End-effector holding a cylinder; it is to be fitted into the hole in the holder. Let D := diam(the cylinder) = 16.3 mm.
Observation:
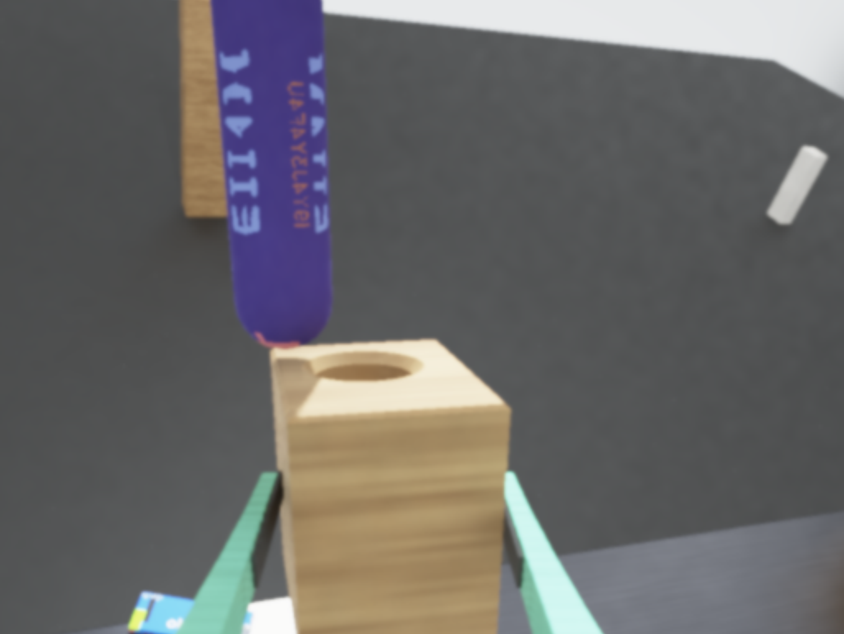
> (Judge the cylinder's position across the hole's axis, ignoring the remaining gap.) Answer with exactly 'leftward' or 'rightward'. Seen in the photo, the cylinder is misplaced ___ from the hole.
leftward
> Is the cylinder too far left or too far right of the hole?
left
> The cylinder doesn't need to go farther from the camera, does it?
No, it doesn't.
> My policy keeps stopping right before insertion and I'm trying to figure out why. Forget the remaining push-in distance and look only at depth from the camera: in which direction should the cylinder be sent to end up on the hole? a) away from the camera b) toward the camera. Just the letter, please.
b
